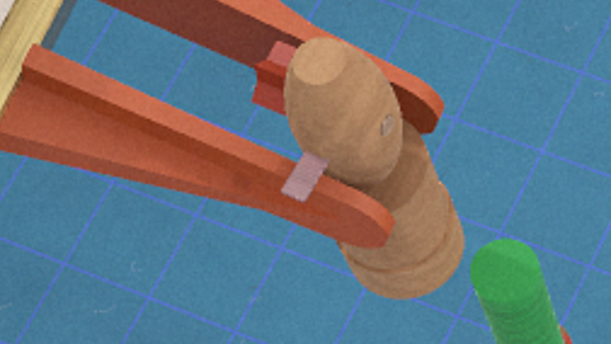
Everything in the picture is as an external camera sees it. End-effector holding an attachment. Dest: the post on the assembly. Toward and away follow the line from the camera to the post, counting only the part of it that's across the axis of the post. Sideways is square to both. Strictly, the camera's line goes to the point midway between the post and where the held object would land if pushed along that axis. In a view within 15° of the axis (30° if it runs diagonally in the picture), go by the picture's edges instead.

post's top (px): (504, 270)
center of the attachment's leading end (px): (405, 245)
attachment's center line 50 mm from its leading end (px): (338, 101)
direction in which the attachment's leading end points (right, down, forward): [0.04, 0.35, 0.94]
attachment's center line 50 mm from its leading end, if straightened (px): (338, 101)
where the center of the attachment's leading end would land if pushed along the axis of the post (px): (406, 246)
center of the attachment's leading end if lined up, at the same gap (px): (504, 269)
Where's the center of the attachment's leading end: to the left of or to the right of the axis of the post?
left
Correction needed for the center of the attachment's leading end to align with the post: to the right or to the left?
right
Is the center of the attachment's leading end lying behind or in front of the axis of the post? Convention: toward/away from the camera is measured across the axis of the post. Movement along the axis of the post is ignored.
behind
